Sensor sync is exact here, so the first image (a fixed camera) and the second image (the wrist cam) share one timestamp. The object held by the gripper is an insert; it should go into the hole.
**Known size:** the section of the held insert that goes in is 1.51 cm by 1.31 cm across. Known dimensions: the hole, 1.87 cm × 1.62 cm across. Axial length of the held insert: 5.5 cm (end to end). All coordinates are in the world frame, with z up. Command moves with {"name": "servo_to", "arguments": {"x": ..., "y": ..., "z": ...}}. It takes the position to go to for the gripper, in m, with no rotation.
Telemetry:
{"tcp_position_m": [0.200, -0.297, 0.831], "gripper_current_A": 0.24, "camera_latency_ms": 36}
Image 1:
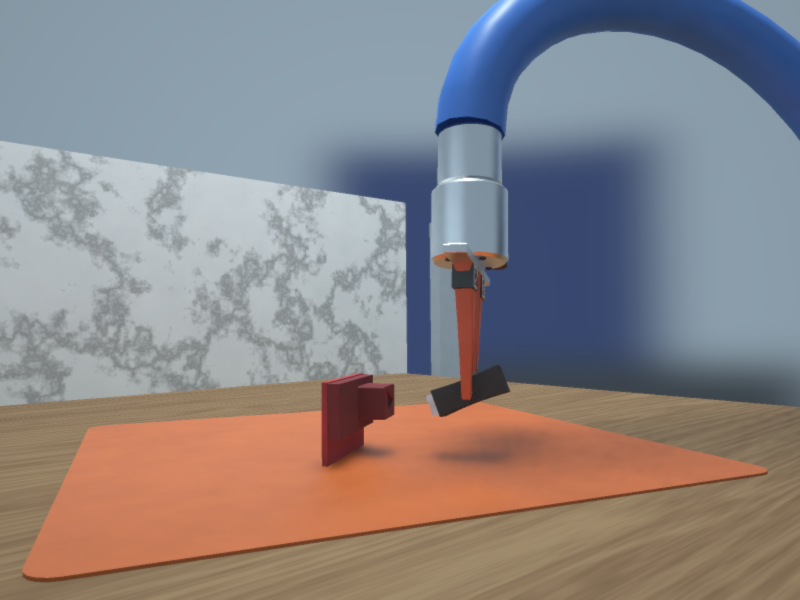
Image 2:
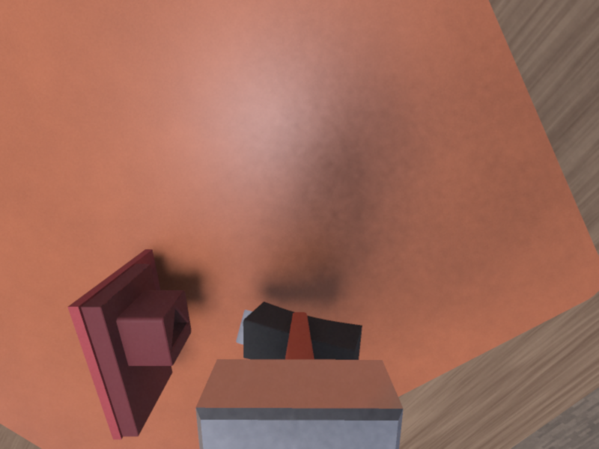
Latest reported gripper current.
0.24 A
